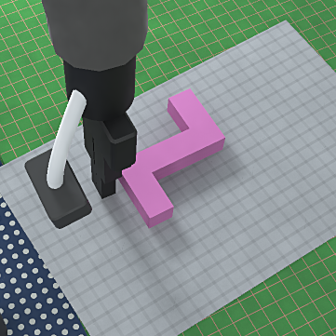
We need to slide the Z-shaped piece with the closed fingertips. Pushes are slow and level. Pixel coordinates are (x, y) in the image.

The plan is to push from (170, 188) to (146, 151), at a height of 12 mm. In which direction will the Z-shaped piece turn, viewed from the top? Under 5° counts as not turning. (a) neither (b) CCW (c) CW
c
